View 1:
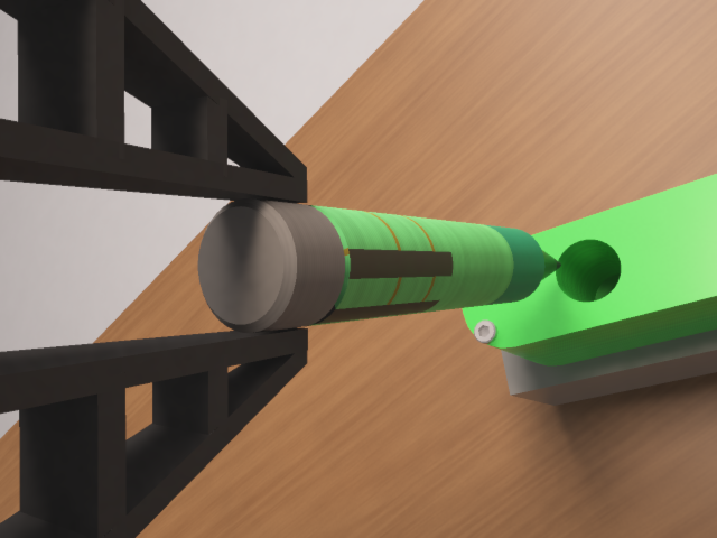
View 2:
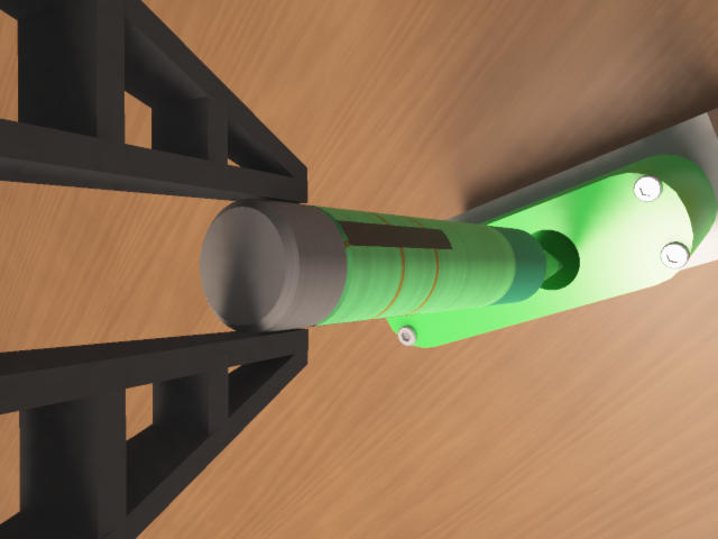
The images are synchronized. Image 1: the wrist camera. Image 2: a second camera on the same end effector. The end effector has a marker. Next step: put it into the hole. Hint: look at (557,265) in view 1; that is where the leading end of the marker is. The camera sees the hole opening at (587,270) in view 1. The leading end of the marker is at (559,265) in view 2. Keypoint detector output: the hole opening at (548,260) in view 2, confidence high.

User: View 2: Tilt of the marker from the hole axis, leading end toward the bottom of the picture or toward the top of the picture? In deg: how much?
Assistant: 14 degrees down

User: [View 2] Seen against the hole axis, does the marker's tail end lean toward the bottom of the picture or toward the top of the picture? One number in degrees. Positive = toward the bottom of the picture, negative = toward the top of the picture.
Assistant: -14

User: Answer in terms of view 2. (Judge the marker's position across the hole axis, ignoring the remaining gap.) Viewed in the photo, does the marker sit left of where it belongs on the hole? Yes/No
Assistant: No

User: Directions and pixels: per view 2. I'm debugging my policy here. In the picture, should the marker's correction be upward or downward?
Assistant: Downward

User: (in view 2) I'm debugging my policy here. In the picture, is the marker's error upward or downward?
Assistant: Upward

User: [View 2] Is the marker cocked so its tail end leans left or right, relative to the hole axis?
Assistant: left
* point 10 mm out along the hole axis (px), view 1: (575,260)
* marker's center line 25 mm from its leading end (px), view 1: (518,265)
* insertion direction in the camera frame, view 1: [0.55, 0.23, 0.80]
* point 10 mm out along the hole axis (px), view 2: (534,270)
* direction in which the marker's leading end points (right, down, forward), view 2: [0.57, -0.01, 0.82]
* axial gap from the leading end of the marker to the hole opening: 7 mm
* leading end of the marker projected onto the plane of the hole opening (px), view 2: (568,258)
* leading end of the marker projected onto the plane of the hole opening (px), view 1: (566,271)

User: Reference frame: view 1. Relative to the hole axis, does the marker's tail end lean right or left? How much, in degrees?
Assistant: 3 degrees left

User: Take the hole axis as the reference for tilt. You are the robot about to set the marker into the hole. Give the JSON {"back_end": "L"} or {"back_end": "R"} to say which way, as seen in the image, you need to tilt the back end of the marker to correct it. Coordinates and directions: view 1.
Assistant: {"back_end": "R"}
